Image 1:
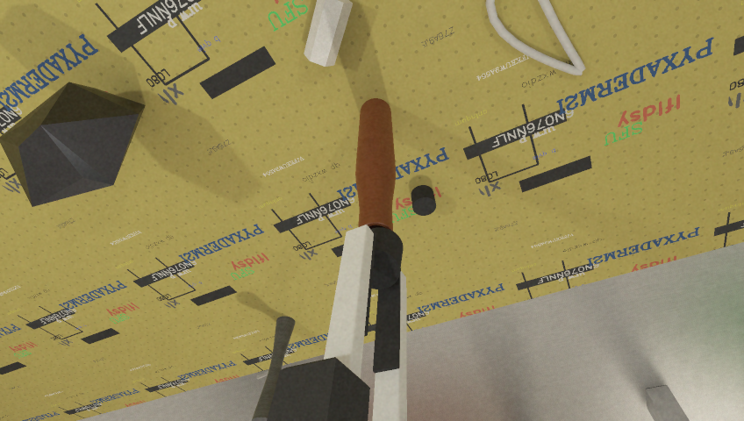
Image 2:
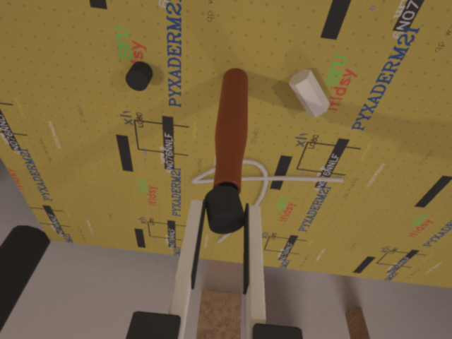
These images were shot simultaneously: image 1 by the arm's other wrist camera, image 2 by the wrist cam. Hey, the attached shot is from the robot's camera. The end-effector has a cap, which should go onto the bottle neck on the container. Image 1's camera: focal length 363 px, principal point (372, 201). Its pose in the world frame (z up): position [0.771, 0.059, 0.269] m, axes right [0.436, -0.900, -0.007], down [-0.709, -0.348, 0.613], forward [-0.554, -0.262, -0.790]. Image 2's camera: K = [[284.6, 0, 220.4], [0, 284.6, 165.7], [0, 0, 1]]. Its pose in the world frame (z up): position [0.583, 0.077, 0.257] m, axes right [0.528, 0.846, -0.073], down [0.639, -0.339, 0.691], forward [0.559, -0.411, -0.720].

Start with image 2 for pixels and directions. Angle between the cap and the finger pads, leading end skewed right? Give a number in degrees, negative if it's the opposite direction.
-14

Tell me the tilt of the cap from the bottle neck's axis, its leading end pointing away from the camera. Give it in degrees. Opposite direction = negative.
1

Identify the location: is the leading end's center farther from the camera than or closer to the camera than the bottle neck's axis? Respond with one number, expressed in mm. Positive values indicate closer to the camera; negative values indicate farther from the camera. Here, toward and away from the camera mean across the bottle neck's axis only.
-1

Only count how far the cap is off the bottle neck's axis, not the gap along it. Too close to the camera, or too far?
Too far.

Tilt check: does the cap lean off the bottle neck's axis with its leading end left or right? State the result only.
left

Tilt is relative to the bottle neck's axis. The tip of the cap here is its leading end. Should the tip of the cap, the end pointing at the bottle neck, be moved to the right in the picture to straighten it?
Yes
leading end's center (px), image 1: (381, 246)
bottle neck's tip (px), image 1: (375, 236)
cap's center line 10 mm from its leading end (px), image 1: (377, 260)
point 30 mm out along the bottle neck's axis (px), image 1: (375, 294)
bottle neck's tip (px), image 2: (226, 190)
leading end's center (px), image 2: (221, 197)
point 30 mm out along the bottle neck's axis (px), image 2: (223, 239)
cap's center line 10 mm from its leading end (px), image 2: (225, 212)
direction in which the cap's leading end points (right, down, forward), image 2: [-0.17, -0.67, 0.72]
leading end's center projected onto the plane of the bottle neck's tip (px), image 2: (222, 191)
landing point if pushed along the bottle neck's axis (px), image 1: (381, 238)

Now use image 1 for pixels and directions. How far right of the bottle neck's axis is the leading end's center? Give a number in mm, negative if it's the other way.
2

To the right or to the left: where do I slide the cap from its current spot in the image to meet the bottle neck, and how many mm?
To the left, 2 mm
